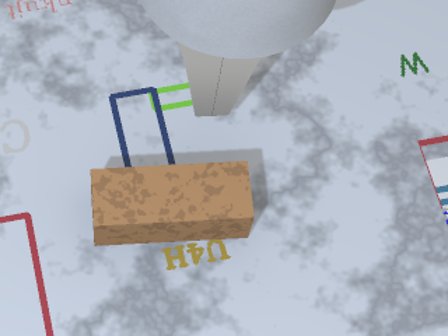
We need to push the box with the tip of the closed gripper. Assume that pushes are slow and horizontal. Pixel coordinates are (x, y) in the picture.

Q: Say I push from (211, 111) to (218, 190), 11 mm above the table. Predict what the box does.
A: It slides, and turns clockwise by about 15° (seen from above).
